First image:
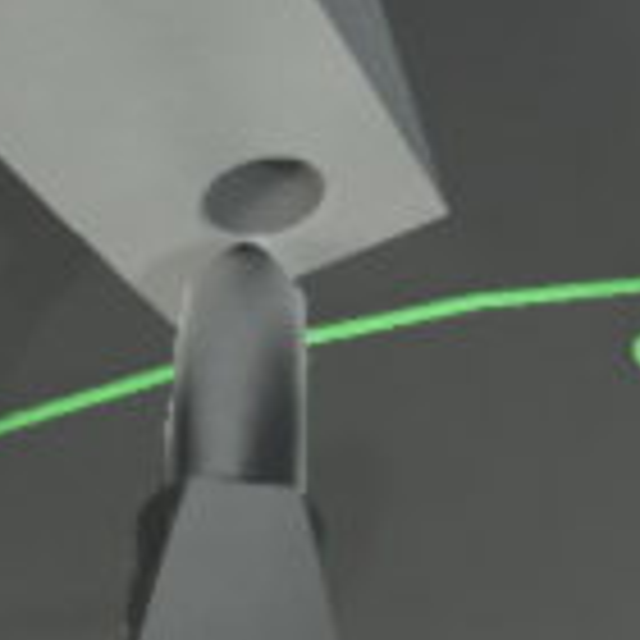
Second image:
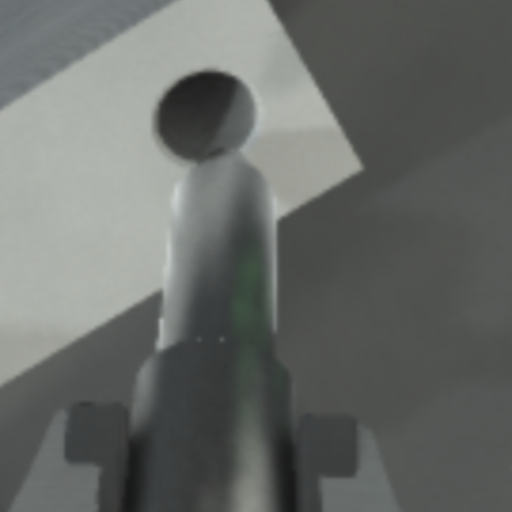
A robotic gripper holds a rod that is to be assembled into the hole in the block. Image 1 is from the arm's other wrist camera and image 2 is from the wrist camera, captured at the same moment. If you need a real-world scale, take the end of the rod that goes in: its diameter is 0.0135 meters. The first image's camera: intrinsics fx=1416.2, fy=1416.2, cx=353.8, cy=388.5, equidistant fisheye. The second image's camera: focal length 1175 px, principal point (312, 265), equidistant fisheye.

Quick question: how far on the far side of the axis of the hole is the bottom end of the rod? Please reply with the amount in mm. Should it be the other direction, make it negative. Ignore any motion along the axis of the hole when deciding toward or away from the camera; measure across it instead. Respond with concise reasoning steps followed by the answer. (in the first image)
The first image: tip at (246, 262), hole at (265, 203)
The second image: tip at (226, 163), hole at (207, 119)
Let g be the gap along the axis, d the offset away from the first image's camera, and s the offset to the right in the first image
s ≈ -3.5 mm
In the first image it looks 5.9 mm out along the axis: 0.78 g + 0.62 d + 0.01 s = 5.9
In the second image it looks 0.0 mm across the axis (right is positive): 0.99 d + 0.17 s = 0.0
Solving: g = 7.1 mm, d = 0.6 mm
Answer: 0.6

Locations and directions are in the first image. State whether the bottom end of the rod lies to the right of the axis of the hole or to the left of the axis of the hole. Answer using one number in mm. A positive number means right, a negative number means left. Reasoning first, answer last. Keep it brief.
Tip at (246, 262), hole at (265, 203)
Gap along the axis ≈ 7.1 mm
Pushed straight in, it lands at (236, 212)
Its miss has a component of 30.8 px left
Scale that way ≈ 8.78 px/mm
Offset = 30.8 / 8.78 = 3.5 mm
Answer: -3.5

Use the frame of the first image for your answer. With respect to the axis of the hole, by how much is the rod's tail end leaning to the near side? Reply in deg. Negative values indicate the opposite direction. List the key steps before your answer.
If it were straight, the rod would be seen about 54° from end-on
It's seen about 39° from end-on
Its tail end leans 54 - 39 = 15° to the near side, so its tip points to the far side
Answer: 15

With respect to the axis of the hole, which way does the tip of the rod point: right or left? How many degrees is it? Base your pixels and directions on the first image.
9 degrees right
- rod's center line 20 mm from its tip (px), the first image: (238, 387)
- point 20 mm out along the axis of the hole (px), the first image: (298, 347)
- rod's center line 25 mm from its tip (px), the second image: (219, 296)
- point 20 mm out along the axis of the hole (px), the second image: (237, 186)
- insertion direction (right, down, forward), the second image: [-0.26, -0.52, 0.82]
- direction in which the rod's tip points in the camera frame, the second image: [-0.02, -0.70, 0.72]
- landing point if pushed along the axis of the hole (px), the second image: (216, 140)
